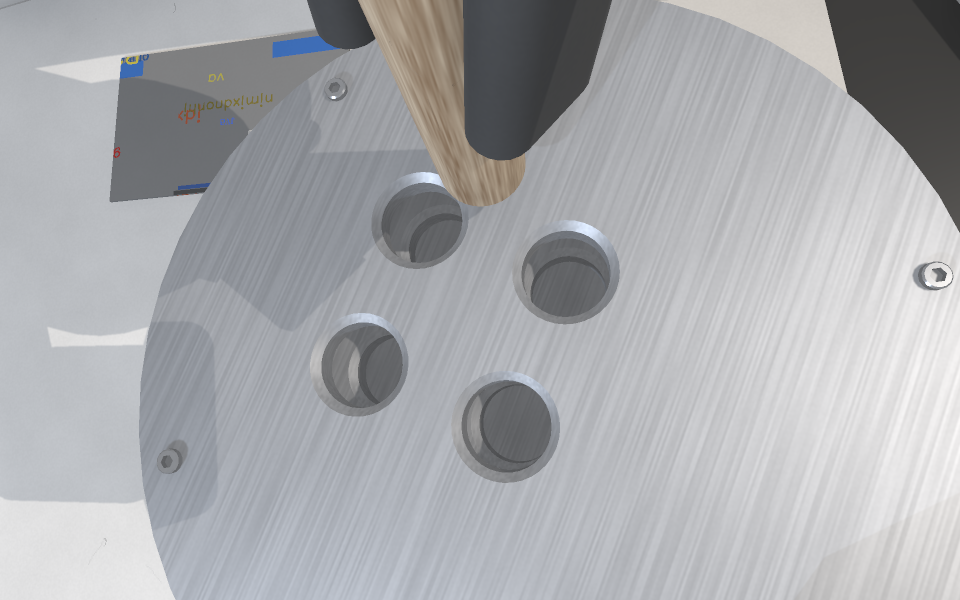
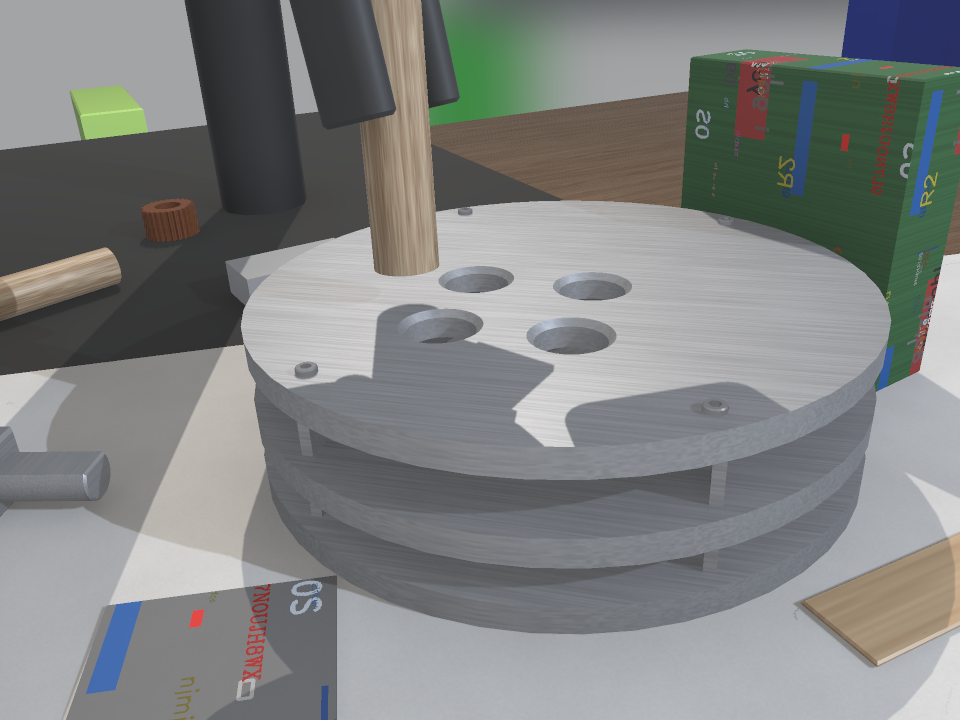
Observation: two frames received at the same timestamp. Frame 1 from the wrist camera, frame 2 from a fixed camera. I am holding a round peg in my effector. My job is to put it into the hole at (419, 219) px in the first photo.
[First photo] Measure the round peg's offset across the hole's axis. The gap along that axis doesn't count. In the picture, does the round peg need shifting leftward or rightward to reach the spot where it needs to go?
It needs shifting leftward.

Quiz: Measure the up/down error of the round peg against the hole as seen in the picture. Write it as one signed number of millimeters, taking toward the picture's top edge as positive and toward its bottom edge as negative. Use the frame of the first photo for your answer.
+7.3 mm

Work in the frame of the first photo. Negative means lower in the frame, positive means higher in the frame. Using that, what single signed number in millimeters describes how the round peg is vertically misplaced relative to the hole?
+7.3 mm

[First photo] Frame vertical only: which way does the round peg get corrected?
Toward the bottom

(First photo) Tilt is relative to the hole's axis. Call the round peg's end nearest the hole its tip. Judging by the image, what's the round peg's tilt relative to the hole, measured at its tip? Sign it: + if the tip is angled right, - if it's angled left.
-3°

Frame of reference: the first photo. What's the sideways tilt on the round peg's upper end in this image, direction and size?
Right, 3°

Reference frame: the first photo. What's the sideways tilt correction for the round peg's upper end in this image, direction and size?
Left, 3°
